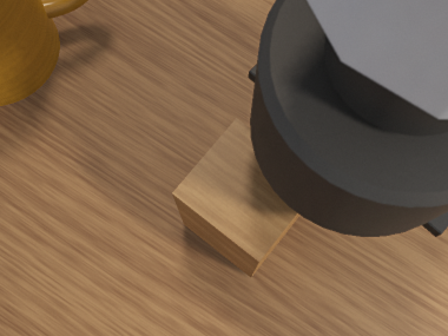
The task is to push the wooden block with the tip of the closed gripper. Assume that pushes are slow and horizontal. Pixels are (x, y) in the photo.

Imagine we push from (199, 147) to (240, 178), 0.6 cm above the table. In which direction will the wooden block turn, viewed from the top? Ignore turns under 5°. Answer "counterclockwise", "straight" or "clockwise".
clockwise
